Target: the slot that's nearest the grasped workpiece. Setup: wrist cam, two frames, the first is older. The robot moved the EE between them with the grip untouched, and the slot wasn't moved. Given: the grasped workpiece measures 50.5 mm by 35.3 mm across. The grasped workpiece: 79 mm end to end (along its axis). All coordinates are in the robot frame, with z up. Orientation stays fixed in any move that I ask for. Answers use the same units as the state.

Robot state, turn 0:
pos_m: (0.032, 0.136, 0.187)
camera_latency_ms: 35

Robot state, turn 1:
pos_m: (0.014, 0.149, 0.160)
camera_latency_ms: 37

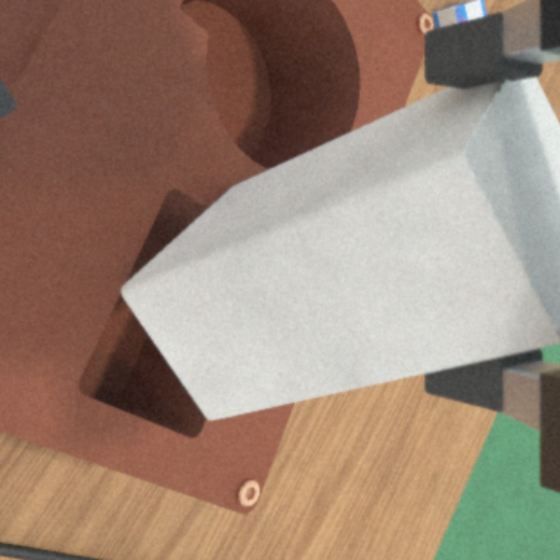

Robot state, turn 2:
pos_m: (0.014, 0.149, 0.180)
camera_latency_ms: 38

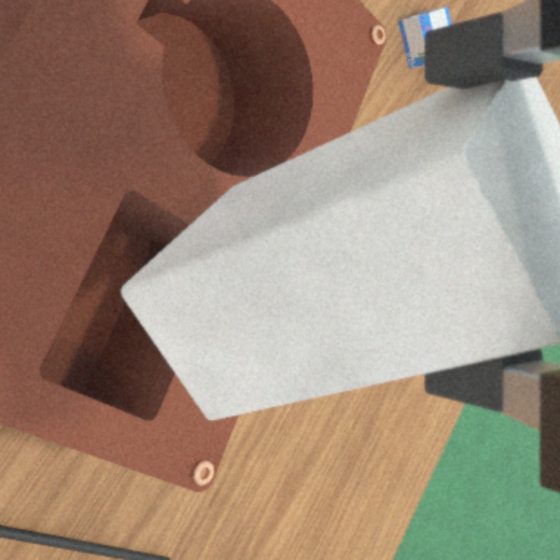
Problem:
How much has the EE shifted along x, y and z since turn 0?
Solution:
(-0.018, 0.013, -0.007)
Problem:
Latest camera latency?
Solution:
38 ms
